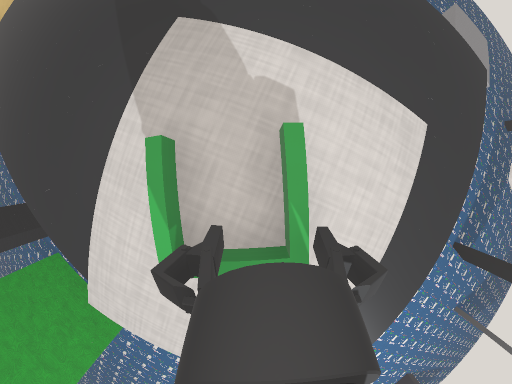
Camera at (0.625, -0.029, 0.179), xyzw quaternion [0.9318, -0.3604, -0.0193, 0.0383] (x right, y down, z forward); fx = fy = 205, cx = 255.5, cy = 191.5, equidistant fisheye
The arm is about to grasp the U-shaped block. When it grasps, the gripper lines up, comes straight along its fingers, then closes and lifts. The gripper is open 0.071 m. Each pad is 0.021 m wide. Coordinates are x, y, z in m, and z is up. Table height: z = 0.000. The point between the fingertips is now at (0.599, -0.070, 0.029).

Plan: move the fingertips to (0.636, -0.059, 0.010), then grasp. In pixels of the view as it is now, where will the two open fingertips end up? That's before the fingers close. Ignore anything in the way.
(250, 191) and (332, 193)

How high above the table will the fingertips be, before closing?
0.010 m

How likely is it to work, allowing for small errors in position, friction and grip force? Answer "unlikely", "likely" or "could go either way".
likely

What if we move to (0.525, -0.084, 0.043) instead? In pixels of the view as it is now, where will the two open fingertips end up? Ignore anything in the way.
(172, 304) and (256, 312)

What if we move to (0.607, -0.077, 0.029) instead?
(236, 237) and (327, 237)

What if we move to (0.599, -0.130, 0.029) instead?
(274, 286) and (352, 281)

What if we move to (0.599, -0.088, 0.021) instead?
(239, 249) and (324, 248)

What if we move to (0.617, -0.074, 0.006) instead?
(245, 218) and (325, 219)
